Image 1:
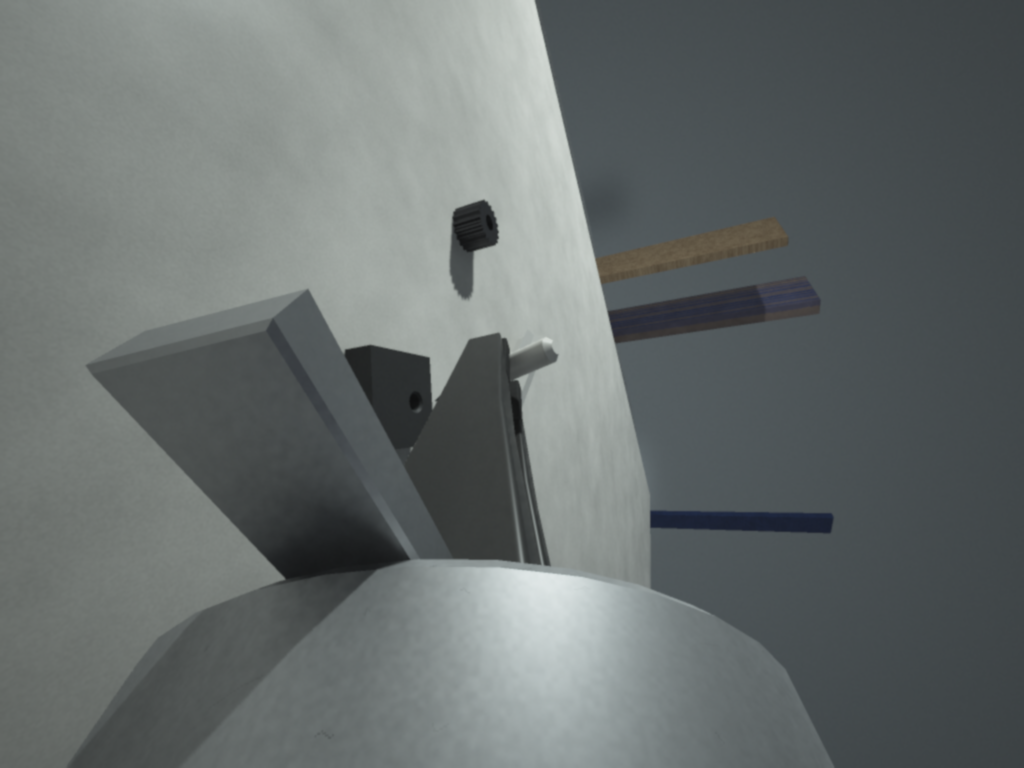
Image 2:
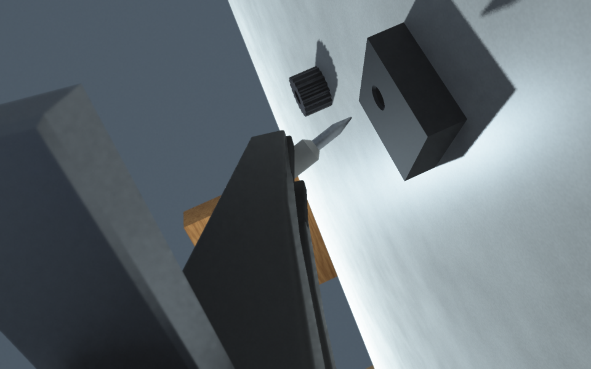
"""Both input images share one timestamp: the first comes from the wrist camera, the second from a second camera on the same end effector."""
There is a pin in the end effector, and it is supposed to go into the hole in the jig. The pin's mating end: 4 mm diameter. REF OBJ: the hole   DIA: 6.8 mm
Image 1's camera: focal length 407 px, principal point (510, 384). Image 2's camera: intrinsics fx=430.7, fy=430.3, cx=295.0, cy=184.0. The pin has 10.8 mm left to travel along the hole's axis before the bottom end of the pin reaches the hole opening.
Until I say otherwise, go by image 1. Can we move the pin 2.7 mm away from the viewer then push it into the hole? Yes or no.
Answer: No. Tilt the pin's tail end 13° toward the bottom of the picture and 10° away from the viewer, pivoting on its tip. Then make that move, and push it straight in.
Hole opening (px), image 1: (416, 402)
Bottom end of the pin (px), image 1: (435, 400)
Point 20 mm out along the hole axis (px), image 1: (460, 397)
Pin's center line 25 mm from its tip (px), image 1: (485, 378)
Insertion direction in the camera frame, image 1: [-0.91, 0.11, 0.40]
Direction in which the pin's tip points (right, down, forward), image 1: [-0.78, 0.33, 0.53]
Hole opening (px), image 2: (378, 98)
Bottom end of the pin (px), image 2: (351, 117)
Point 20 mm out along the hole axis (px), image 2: (321, 122)
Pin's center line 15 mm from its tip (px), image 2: (313, 146)
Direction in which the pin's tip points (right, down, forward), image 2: [0.78, -0.61, -0.08]
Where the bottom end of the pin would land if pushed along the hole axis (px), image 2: (382, 103)
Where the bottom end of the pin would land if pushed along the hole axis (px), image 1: (411, 403)
